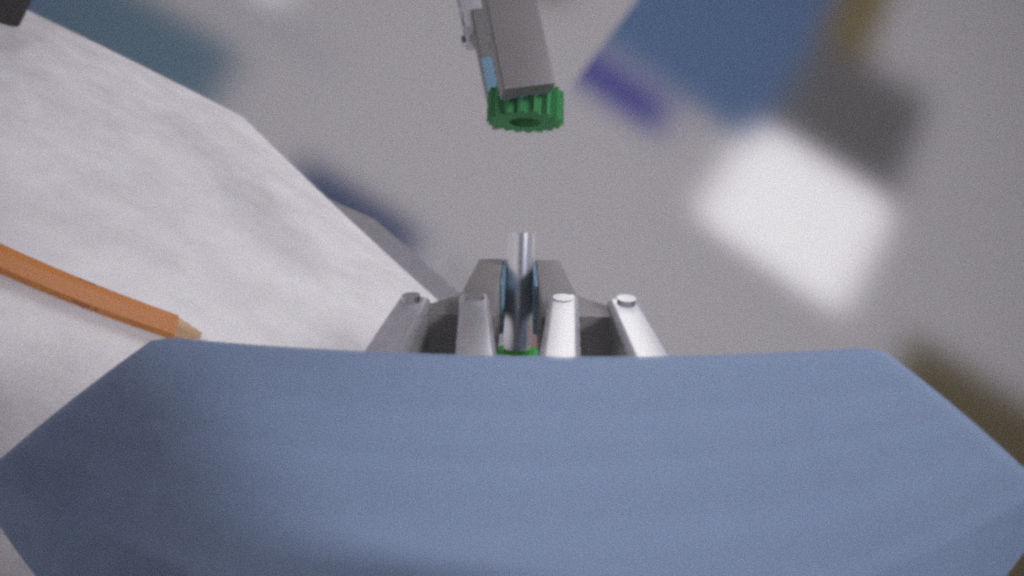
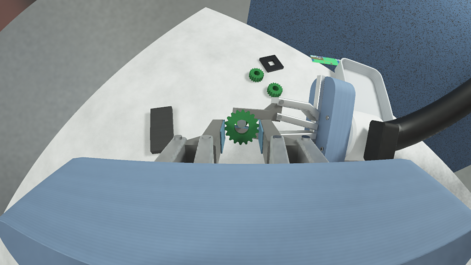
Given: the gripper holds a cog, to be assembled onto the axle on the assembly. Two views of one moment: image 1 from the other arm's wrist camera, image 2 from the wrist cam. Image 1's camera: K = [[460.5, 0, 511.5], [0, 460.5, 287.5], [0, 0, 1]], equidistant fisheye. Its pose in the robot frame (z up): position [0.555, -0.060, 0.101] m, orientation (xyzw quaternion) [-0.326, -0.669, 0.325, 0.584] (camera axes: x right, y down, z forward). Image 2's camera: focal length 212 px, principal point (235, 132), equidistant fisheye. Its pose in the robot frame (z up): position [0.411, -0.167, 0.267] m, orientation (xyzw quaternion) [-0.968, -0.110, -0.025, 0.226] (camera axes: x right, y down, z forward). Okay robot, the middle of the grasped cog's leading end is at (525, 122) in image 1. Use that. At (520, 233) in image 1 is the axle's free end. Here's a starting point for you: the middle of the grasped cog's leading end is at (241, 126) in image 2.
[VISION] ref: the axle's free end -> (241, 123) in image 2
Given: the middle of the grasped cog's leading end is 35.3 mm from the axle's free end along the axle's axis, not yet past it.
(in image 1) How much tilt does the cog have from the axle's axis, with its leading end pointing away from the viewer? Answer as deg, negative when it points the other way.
0.4
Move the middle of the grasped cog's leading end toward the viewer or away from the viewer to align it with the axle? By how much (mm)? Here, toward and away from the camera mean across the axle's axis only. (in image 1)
0.0 mm
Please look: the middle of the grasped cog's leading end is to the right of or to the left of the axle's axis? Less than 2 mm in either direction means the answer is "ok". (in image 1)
ok
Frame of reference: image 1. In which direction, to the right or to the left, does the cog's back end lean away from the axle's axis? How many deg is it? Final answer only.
0.0°
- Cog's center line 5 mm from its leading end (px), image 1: (525, 108)
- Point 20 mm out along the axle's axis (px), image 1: (522, 169)
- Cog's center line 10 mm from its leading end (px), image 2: (241, 127)
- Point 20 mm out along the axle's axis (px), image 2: (241, 124)
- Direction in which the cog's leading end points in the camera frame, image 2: [0.02, -0.11, 0.99]
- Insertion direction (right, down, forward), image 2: [0.03, -0.11, 0.99]
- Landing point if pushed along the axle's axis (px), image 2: (241, 122)
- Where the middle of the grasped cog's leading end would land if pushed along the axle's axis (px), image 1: (521, 233)
